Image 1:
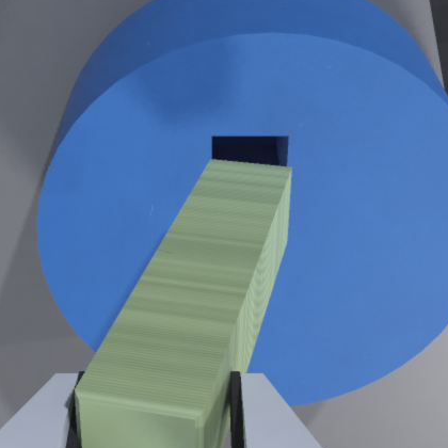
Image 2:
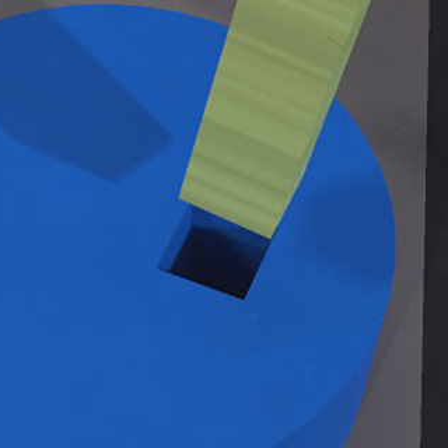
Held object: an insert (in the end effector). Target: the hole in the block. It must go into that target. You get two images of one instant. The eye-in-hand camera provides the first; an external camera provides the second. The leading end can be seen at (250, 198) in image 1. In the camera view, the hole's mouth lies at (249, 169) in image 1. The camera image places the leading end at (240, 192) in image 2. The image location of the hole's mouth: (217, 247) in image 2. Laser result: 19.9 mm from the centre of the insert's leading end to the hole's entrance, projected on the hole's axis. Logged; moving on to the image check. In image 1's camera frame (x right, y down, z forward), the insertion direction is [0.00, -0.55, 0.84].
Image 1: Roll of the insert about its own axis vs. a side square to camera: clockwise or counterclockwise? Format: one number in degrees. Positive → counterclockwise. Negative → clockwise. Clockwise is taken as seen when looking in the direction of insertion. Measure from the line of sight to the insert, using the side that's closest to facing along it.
19
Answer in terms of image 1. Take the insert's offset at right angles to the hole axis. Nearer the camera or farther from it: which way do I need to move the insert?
Farther from it.
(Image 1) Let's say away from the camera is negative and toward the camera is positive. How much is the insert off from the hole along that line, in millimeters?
+3.6 mm
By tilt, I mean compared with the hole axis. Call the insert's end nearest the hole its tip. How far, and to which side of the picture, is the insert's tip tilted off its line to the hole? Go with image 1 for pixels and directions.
12° to the right
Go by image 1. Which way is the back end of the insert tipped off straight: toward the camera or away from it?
The back end is tipped toward the camera.
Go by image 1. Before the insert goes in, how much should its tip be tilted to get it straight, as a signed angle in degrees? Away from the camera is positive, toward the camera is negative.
-8°
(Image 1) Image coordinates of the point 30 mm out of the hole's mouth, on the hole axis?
(255, 235)
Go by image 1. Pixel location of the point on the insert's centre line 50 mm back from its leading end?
(201, 309)
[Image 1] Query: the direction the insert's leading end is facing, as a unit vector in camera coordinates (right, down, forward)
[0.23, -0.43, 0.87]
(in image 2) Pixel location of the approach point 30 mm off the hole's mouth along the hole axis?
(223, 156)
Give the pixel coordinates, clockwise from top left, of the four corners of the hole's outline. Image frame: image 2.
(192, 197), (278, 227), (243, 300), (155, 268)
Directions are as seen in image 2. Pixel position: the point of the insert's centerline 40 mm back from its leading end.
(297, 25)
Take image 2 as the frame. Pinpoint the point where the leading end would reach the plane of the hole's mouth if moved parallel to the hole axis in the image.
(234, 250)
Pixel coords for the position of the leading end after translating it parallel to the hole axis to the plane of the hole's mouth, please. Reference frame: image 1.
(246, 157)
